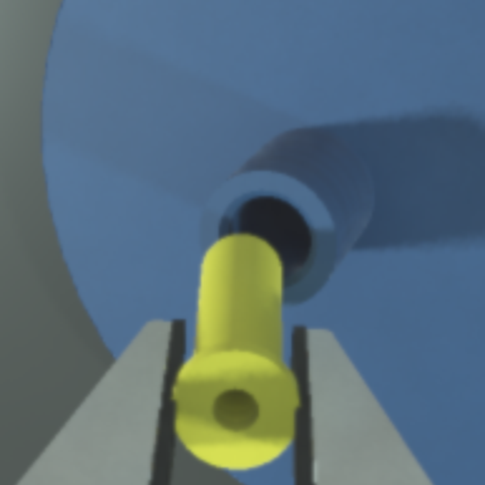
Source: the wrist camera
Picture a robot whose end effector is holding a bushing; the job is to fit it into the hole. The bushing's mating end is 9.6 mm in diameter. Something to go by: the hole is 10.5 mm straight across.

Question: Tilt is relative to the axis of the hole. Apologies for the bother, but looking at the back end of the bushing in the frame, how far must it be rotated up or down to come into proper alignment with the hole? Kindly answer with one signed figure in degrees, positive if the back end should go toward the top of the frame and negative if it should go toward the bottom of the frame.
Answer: +3.9°
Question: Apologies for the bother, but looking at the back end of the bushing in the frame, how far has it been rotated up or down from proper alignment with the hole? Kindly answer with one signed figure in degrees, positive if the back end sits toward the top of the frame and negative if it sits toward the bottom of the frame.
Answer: -3.9°
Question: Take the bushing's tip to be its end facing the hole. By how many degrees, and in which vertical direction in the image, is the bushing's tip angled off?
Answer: 3.9° up
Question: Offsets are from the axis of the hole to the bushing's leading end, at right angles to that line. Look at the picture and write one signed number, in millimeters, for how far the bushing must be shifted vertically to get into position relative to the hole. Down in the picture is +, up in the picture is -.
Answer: -4 mm
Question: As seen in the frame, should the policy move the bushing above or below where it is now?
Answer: Above
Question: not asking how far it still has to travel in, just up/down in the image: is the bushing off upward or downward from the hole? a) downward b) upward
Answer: a
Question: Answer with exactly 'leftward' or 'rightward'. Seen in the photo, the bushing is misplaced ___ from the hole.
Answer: leftward
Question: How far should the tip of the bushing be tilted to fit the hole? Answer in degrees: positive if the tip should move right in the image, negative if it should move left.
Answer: +15.7°
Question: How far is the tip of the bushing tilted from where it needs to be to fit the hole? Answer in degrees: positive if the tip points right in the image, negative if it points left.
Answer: -15.7°
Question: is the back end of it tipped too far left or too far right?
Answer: right
